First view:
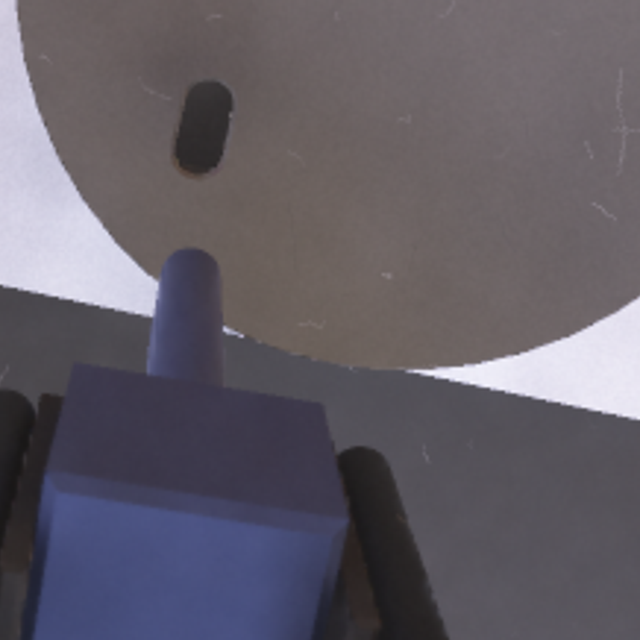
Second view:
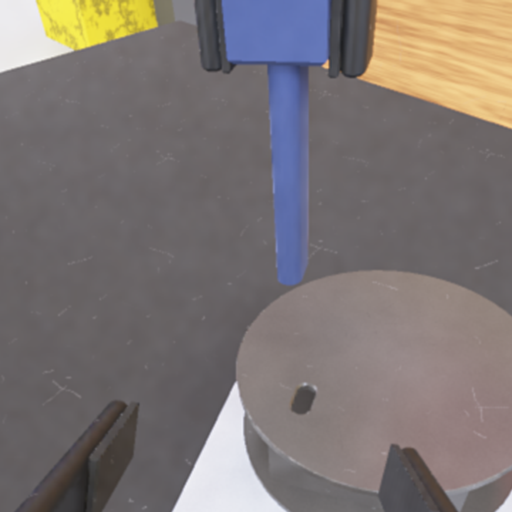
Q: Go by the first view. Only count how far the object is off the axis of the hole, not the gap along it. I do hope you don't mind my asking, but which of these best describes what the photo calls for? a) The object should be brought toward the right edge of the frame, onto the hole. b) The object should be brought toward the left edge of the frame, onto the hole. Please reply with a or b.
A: a

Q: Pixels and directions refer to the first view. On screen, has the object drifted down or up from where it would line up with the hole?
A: Down

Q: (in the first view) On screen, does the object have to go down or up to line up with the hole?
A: Up
